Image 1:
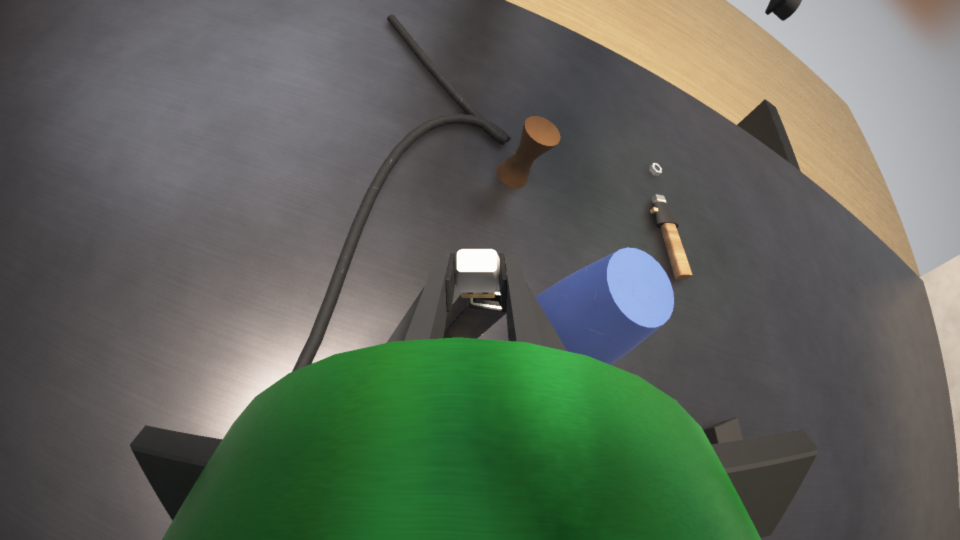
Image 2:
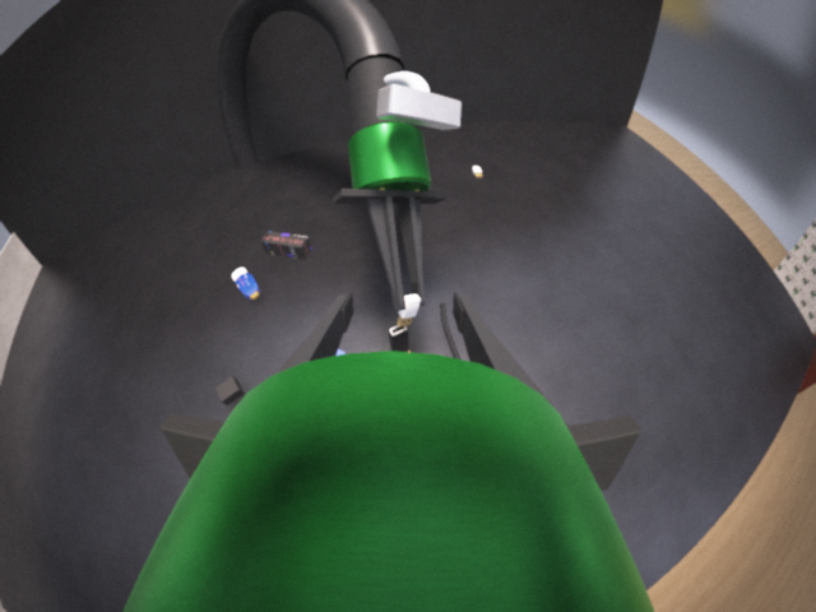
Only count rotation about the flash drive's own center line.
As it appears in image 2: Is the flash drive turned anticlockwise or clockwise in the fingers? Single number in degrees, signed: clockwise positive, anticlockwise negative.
0

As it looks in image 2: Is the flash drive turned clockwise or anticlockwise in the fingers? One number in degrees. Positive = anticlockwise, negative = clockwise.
0
